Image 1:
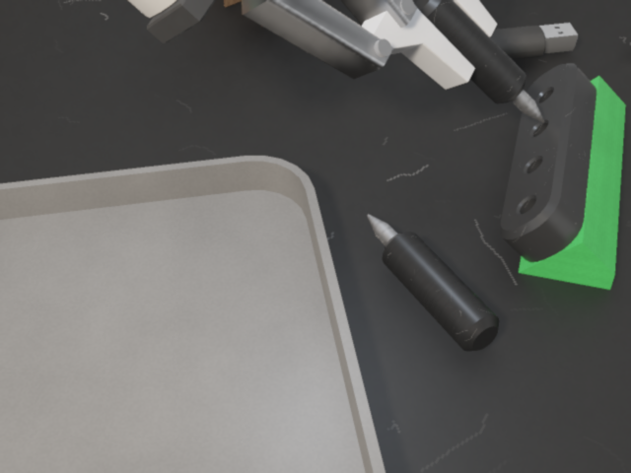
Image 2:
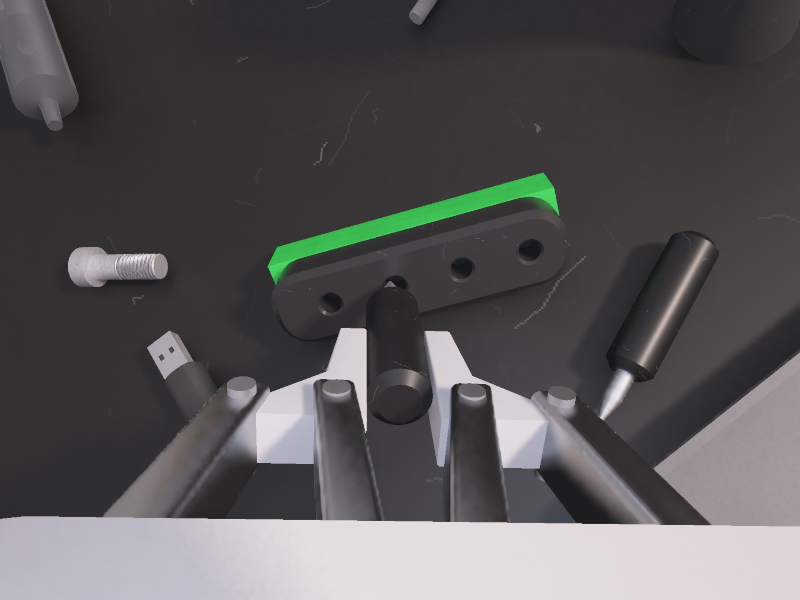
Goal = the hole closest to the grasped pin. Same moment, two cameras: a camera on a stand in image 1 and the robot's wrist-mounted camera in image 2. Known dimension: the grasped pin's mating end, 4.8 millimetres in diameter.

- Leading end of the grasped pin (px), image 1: [543, 122]
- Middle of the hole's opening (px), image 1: [539, 128]
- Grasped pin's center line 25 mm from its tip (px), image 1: [489, 67]
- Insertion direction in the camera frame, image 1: [0.71, 0.62, 0.33]
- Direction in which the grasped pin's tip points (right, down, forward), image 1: [0.72, 0.58, 0.38]
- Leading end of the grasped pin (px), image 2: [389, 282]
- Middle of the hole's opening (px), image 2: [395, 287]
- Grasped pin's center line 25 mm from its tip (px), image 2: [393, 328]
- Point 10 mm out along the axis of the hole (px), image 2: [394, 305]
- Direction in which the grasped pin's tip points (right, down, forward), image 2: [-0.05, -0.43, 0.90]
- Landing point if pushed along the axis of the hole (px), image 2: [389, 281]
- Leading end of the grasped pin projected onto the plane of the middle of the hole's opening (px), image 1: [545, 123]
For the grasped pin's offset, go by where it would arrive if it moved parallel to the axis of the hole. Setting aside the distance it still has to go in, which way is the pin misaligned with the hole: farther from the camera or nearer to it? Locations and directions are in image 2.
Nearer
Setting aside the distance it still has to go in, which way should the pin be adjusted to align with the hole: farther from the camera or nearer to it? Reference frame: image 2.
Farther
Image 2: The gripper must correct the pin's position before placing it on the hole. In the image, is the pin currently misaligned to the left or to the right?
To the left
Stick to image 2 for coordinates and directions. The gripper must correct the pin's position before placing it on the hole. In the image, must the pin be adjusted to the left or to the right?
To the right
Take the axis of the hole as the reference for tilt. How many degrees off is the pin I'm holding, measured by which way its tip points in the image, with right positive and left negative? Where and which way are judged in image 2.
-3°
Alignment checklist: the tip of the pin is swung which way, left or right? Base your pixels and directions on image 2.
left
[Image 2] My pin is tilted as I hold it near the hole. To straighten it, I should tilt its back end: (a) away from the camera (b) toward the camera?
a
